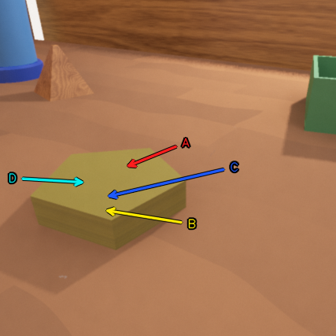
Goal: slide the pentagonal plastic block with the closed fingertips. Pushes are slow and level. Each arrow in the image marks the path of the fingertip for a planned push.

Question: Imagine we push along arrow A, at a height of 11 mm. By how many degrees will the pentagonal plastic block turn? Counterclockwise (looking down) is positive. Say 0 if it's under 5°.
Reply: 16
